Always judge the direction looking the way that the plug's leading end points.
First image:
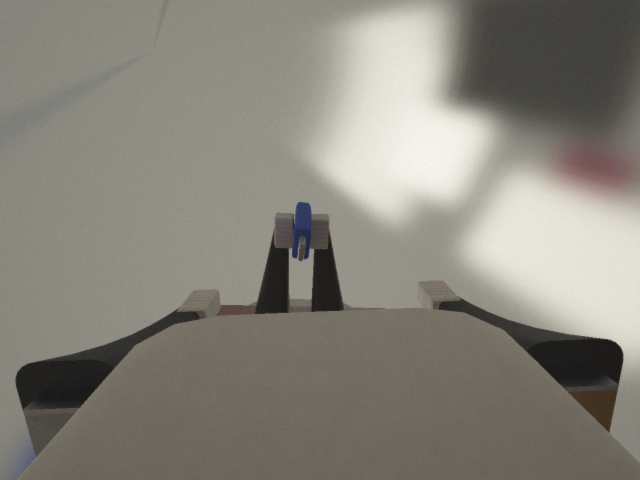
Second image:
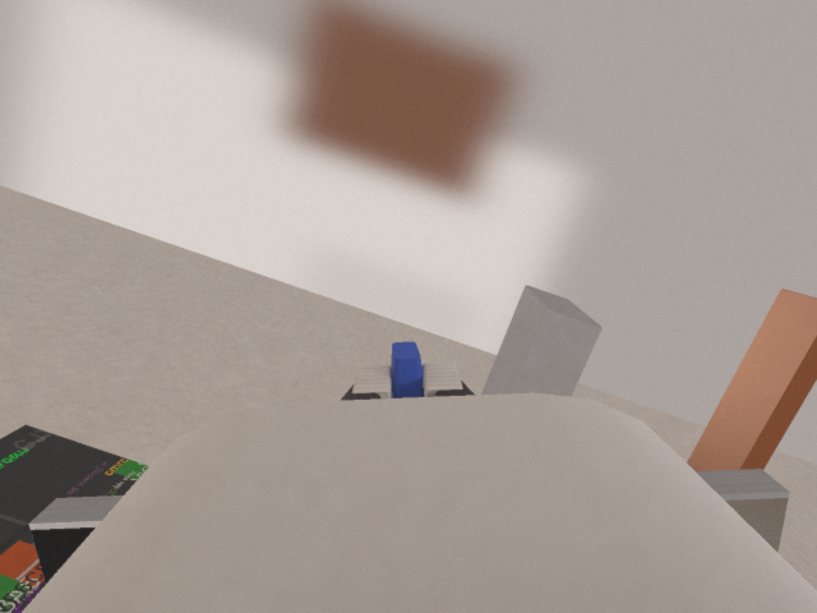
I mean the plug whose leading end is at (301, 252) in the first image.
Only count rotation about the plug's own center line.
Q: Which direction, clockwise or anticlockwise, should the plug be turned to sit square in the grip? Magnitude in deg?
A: clockwise, 4.8°
